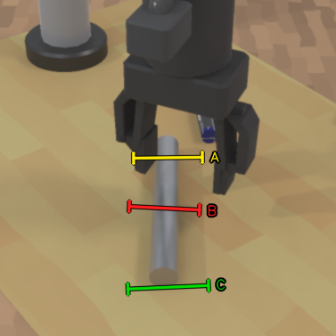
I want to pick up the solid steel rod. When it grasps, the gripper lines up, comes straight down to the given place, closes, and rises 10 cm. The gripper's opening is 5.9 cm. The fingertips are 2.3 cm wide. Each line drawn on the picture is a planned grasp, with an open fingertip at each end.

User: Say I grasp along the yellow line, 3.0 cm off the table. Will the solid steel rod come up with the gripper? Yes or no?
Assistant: No
